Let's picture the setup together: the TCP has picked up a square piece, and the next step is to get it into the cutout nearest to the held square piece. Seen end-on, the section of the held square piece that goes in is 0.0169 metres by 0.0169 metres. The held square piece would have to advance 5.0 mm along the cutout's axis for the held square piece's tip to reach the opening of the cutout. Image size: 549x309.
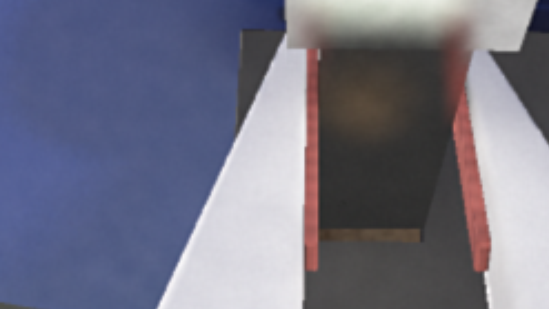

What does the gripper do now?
It's lined up and straight, so slide it straight in.
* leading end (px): [368, 173]
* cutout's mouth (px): [365, 182]
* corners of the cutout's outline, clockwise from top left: [311, 127], [417, 128], [423, 241], [309, 241]
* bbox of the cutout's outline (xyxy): [309, 127, 423, 241]
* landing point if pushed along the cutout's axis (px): [367, 184]
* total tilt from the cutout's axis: 0 deg
